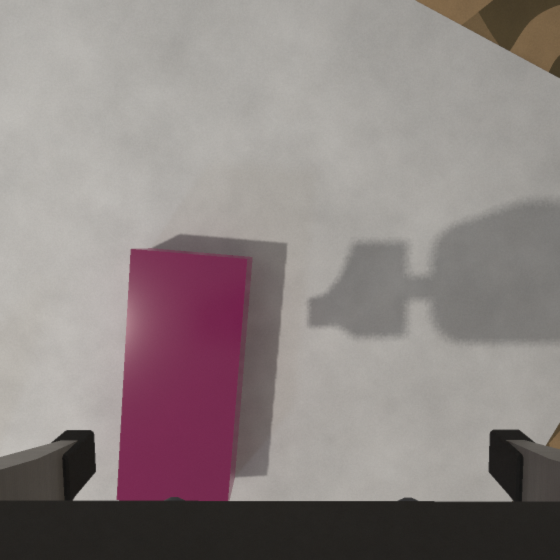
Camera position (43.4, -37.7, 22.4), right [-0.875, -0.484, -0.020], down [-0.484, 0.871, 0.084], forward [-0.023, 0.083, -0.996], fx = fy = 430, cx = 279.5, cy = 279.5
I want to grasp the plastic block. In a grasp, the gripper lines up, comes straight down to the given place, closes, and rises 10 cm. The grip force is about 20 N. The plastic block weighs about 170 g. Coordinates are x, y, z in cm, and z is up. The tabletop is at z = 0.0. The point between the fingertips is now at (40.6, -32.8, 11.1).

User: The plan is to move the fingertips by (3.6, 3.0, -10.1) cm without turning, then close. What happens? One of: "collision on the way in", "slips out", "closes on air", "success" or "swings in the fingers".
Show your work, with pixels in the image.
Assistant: Open fingertips: (95, 373) and (303, 372)
Their height above the table: 1.0 cm
Way in: clear.
The fingers overlap it by 1.9 cm from their tips.
Width at the pads: 5.4 cm
Once gripped, the pads press on it about 5° from head-on.
Weight: about 170 g
Center of mass: (187, 373), 0.1 cm horizontally from the middle of where it's gripped
The pads can hold that.
Answer: success
